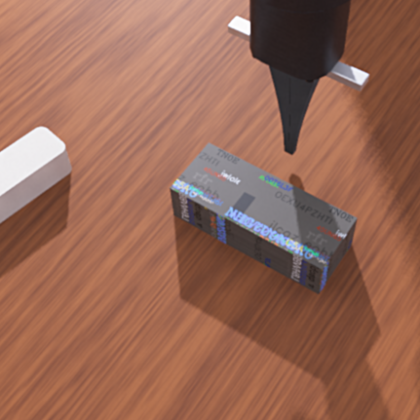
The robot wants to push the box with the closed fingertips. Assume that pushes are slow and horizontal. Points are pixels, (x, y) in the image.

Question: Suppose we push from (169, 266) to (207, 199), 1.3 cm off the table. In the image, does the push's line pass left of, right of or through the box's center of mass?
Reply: Left of it

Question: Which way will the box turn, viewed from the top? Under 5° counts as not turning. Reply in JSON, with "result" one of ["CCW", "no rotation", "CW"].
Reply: {"result": "CW"}
